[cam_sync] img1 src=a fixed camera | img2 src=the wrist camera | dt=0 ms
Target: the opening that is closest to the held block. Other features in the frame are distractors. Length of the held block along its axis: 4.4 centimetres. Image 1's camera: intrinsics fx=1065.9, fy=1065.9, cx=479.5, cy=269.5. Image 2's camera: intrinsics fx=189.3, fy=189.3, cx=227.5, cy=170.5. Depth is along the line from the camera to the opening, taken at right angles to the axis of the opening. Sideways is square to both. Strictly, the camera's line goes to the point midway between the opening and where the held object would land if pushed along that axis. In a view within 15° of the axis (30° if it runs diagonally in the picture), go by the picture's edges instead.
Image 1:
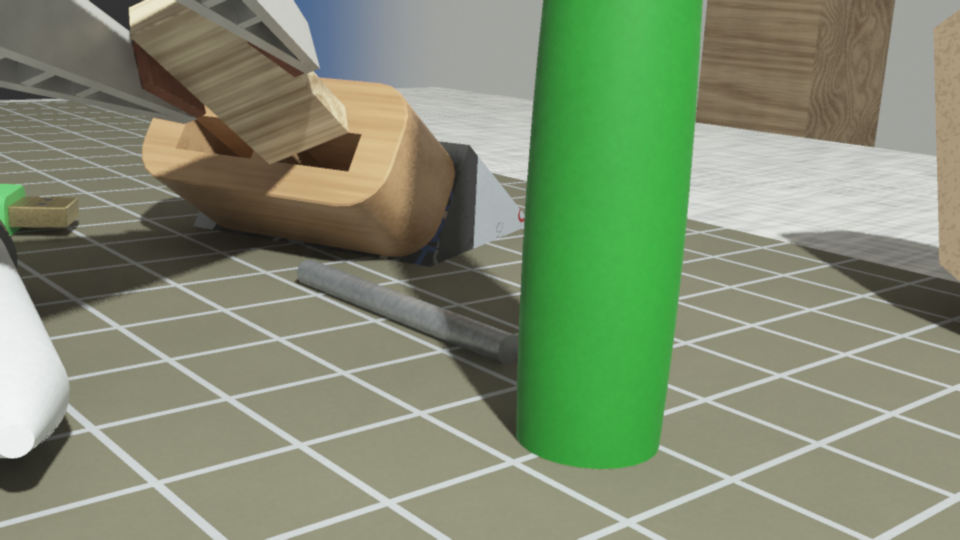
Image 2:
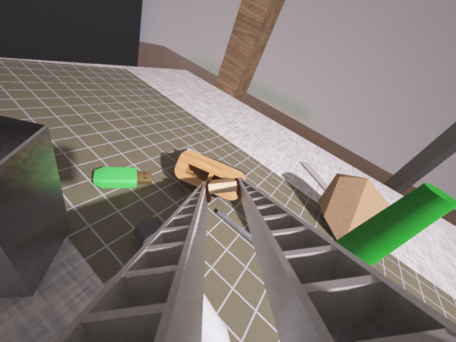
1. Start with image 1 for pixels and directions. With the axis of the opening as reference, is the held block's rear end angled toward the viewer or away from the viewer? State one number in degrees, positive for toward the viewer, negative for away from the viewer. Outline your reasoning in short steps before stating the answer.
If it were straight, the held block would be seen about 41° from end-on
It's seen about 43° from end-on
Its rear end leans 43 - 41 = 2° away from the viewer, so its tip points toward the viewer
Final answer: -2
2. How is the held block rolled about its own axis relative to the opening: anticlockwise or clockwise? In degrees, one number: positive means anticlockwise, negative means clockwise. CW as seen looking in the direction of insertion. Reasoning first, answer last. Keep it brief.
Across its tip, its midline runs from (268, 152) to (347, 120)
Matched to the opening, that would run from (271, 132) to (344, 140)
So it's rolled about 30° anticlockwise
Final answer: 30
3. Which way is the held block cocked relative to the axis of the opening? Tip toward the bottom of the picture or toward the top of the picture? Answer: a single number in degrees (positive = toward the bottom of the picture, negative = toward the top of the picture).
0
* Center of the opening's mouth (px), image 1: (313, 147)
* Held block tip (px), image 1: (307, 136)
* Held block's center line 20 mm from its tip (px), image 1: (253, 81)
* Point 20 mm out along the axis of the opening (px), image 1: (261, 96)
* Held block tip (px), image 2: (222, 182)
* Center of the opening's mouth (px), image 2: (222, 183)
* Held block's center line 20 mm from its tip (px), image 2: (222, 184)
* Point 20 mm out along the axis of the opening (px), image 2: (222, 186)
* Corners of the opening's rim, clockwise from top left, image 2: (213, 174), (234, 183), (230, 192), (209, 183)
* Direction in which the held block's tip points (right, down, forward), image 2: [-0.03, -0.01, 1.00]
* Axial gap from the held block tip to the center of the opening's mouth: 3.0 mm
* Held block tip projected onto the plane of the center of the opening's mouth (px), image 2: (222, 182)
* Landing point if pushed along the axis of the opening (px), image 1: (314, 143)
